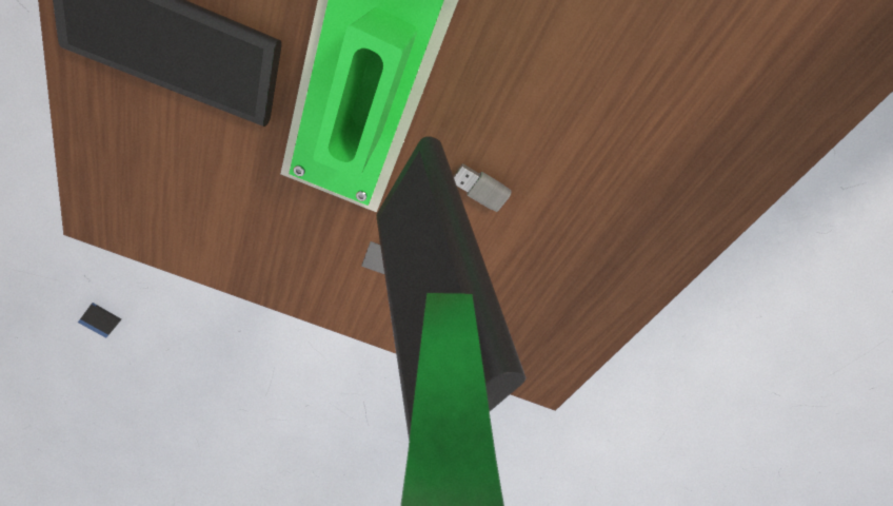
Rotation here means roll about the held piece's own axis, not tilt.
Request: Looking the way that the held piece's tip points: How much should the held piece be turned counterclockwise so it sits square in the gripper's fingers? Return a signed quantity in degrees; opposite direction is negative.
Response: 28
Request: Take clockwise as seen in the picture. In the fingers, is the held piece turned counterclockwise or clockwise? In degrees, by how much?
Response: clockwise, 28 degrees
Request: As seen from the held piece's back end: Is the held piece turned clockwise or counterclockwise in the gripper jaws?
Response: clockwise
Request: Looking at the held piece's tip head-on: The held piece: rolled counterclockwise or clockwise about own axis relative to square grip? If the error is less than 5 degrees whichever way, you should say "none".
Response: counterclockwise
